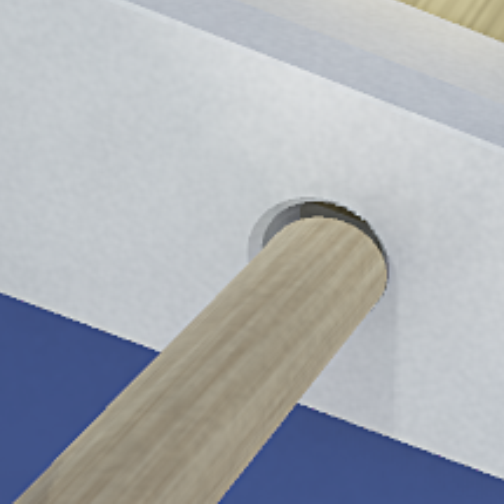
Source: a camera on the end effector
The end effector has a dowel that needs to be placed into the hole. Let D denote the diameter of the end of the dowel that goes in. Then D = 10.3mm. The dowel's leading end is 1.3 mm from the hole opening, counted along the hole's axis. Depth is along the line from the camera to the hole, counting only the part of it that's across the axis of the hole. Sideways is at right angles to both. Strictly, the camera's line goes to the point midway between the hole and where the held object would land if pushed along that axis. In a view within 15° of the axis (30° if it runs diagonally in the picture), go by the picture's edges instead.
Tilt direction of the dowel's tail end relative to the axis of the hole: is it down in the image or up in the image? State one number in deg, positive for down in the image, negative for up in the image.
+3
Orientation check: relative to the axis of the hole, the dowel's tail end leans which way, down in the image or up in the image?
down
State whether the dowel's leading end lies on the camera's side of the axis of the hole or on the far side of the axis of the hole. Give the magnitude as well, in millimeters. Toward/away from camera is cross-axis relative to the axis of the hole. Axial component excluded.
2.0 mm to the camera's side
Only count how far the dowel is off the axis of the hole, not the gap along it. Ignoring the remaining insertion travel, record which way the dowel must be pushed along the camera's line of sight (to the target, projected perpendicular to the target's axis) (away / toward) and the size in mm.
Away, 2.0 mm
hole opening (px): (318, 262)
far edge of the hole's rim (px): (278, 299)
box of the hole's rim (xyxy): [256, 205, 379, 317]
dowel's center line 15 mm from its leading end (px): (237, 370)
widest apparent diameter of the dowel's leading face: 97 px
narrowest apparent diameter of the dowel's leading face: 79 px
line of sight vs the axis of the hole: 40°
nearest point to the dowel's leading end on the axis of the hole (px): (309, 270)
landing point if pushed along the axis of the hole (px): (340, 255)
